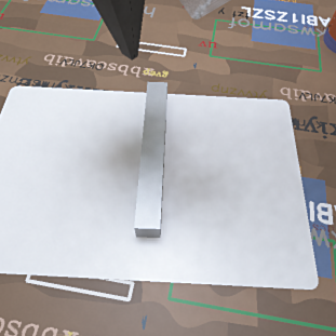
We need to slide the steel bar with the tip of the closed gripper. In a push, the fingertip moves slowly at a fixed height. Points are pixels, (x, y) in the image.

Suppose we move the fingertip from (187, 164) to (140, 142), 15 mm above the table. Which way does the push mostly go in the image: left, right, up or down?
left

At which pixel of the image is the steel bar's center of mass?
(153, 151)

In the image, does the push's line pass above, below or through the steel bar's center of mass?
Through it

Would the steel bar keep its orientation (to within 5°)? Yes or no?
Yes
